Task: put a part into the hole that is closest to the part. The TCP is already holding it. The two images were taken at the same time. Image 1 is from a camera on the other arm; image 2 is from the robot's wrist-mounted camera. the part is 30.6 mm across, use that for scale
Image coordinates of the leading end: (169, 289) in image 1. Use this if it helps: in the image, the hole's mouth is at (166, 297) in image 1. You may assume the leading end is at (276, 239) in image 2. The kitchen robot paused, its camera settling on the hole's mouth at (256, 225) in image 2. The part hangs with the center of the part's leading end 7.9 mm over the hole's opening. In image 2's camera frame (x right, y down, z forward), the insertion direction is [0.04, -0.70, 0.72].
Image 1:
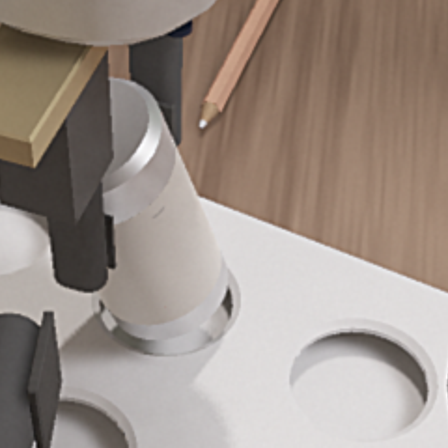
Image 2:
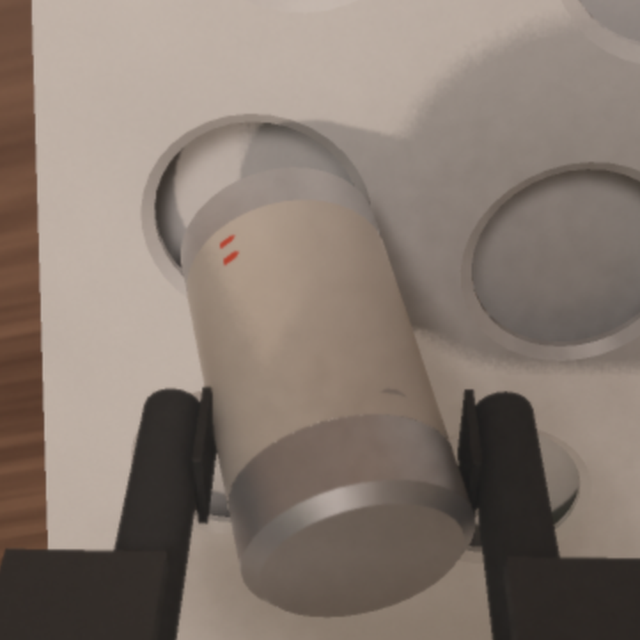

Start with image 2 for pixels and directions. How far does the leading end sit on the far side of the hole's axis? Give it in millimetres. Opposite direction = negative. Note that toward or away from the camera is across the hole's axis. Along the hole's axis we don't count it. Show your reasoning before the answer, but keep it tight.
Image 2: leading end at (276, 239), hole at (256, 225)
Image 1: leading end at (169, 289), hole at (166, 297)
Let g be the gap along the axis, d the offset away from image 2's camera, and s the offset to the right in image 2
s ≈ 3.4 mm
In image 2 it looks 1.7 mm out along the axis: 0.5 g + 0.86 d - 0.02 s = 1.7
In image 1 it looks 0.7 mm across the axis (right is positive): -0.89 d - 0.46 s = 0.7
Solving: g = 7.9 mm, d = -2.5 mm
So: -2.5
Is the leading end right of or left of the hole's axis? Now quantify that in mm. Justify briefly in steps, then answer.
Leading end at (276, 239), hole at (256, 225)
Gap along the axis ≈ 7.9 mm
Pushed straight in, it lands at (279, 213)
Its miss has a component of 21.2 px right
Scale that way ≈ 6.22 px/mm
Offset = 21.2 / 6.22 = 3.4 mm
So: Right, 3.4 mm
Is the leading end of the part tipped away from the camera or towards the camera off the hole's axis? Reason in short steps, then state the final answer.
Leading end at (276, 239)
50 mm back along its center line: (346, 502)
If it were straight, that would be at (258, 452)
The difference has a component of 53.7 px away from the camera
At about 5.82 px/mm, that's 53.7 / 5.82 = 9.2 mm
Its tail end leans asin(9.2 / 50) = 11° that way, so its leading end points towards the camera
So: Towards
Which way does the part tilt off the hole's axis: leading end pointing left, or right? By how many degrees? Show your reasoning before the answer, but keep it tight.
Leading end at (276, 239)
50 mm back along its center line: (346, 502)
If it were straight, that would be at (258, 452)
The difference has a component of 96.0 px right
At about 7.83 px/mm, that's 96.0 / 7.83 = 12.3 mm
Its tail end leans asin(12.3 / 50) = 14° that way, so its leading end points left
So: Left, 14°
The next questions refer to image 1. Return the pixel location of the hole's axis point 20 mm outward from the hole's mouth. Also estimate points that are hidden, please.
(165, 241)
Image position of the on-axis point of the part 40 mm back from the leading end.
(116, 189)
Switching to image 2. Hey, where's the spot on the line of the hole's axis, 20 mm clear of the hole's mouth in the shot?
(248, 294)
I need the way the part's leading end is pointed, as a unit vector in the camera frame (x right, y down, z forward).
[-0.19, -0.82, 0.54]
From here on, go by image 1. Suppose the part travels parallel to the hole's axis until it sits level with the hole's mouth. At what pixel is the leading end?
(169, 310)
